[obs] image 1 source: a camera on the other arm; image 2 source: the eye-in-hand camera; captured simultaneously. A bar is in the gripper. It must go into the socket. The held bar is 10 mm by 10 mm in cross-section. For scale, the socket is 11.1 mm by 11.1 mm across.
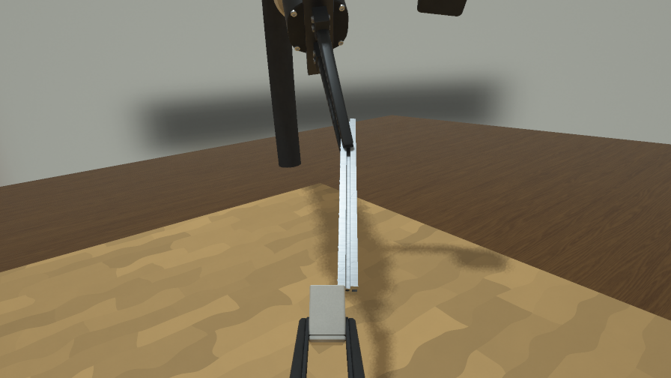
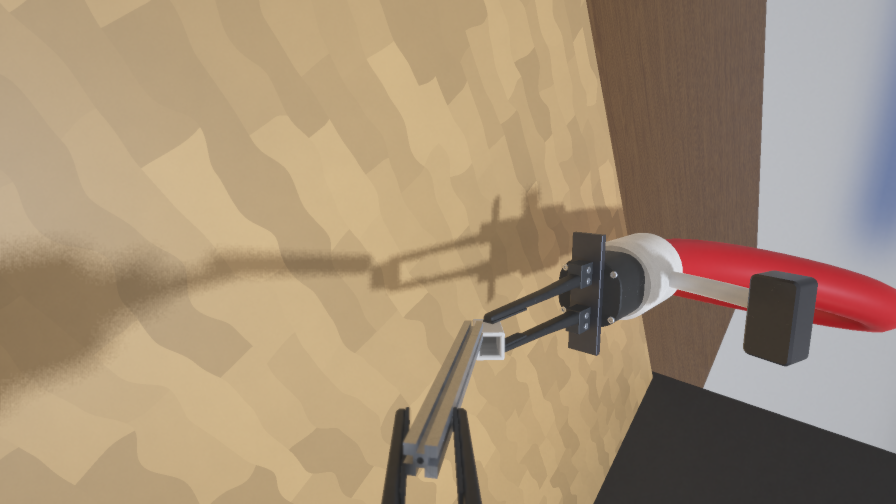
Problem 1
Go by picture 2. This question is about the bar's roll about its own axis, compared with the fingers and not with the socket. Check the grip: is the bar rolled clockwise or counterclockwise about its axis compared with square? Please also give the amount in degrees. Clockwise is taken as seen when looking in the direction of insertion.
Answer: clockwise, 0.3 degrees
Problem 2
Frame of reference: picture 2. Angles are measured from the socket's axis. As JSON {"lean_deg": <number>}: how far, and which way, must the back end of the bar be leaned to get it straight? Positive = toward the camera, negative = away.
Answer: {"lean_deg": -4.7}
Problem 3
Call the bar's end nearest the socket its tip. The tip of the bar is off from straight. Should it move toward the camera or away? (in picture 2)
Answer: toward
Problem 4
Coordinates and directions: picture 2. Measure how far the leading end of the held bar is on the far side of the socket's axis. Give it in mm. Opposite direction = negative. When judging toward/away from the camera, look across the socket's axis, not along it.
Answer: -11.7
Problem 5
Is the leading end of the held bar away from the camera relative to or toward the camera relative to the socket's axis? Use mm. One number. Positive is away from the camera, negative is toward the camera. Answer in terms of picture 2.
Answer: -11.7
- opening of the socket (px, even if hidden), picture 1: (327, 288)
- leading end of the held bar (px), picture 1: (347, 290)
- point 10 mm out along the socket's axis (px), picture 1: (327, 267)
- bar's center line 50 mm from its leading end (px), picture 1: (347, 208)
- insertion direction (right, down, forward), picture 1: [0.00, 0.88, -0.48]
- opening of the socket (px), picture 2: (489, 346)
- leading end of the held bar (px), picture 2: (473, 329)
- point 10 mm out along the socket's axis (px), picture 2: (491, 353)
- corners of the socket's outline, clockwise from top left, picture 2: (479, 336), (500, 336), (499, 356), (479, 356)
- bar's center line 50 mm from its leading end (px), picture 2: (459, 364)
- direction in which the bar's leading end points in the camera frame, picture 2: [0.20, -0.14, 0.97]
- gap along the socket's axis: 1.2 mm
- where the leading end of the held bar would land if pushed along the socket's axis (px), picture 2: (473, 329)
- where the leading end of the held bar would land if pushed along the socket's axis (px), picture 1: (347, 292)
